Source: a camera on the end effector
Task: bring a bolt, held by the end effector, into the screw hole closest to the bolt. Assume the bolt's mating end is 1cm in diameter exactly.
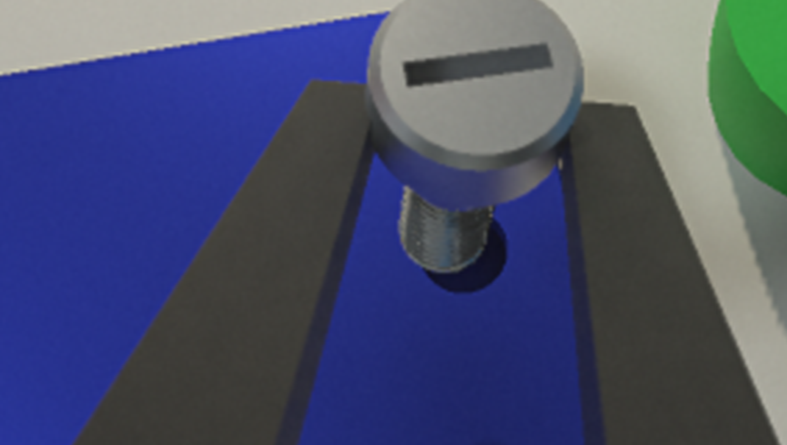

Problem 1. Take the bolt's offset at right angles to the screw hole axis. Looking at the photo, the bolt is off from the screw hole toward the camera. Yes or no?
Yes

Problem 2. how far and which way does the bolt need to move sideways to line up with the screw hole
2.4 mm right

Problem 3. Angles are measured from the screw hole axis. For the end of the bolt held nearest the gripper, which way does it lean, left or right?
right

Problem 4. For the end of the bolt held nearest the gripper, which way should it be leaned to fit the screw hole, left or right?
left

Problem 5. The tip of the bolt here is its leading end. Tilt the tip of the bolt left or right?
Right

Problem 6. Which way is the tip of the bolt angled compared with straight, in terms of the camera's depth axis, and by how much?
Toward the camera, 5°
